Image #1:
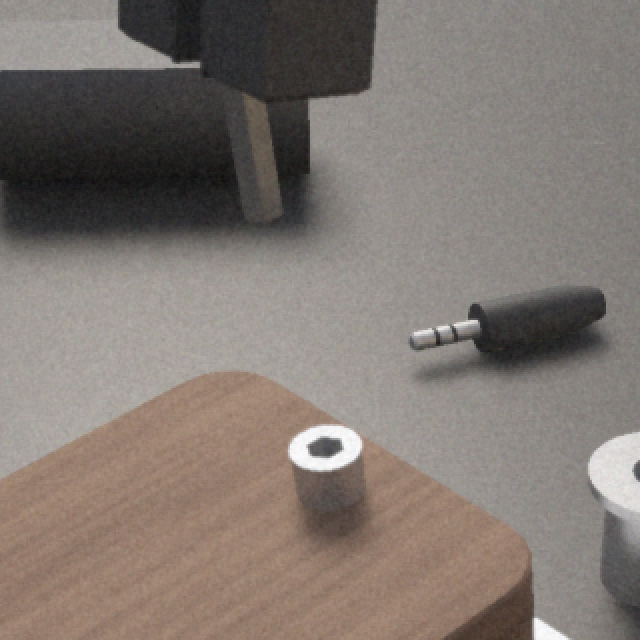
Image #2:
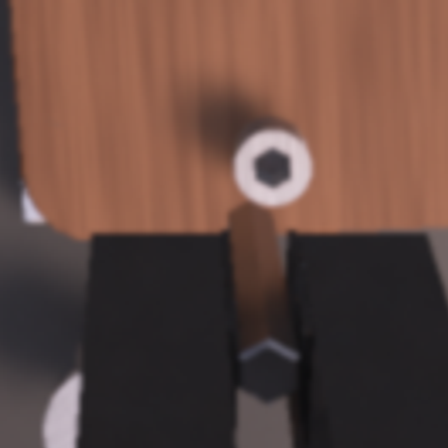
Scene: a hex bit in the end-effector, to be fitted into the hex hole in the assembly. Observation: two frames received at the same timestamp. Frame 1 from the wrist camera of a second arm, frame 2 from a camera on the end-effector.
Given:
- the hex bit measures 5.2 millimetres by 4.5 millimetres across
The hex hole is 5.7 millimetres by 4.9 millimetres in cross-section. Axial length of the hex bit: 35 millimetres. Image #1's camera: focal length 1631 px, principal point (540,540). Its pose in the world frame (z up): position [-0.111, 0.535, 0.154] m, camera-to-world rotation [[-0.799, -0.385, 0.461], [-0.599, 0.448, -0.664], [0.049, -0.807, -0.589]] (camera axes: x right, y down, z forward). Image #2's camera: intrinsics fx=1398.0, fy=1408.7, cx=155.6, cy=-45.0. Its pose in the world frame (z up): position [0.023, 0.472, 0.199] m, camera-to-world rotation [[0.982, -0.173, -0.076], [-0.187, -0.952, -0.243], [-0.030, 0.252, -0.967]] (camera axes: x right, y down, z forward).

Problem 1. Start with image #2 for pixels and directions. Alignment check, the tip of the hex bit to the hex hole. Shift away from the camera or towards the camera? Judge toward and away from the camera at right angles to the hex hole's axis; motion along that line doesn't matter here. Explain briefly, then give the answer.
Image #2: tip at (250,223), hex hole at (272,168)
Image #1: tip at (263,213), hex hole at (325,447)
Let g be the gap along the axis, d the offset away from image #2's camera, and s the offset to the right in image #2
s ≈ -3.3 mm
In image #2 it looks 5.0 mm out along the axis: 0.29 g + 0.96 d + 0.03 s = 5.0
In image #1 it looks 27.8 mm out along the axis: 0.8 g + 0.38 d + 0.46 s = 27.8
Solving: g = 39.8 mm, d = -6.7 mm
Answer: away
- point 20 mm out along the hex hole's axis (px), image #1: (307,322)
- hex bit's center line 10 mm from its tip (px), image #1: (249,134)
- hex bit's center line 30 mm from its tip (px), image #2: (265,349)
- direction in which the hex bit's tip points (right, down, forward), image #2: [0.03, -0.13, 0.99]
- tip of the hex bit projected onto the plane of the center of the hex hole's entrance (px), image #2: (240,119)
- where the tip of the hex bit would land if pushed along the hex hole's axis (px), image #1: (306,481)
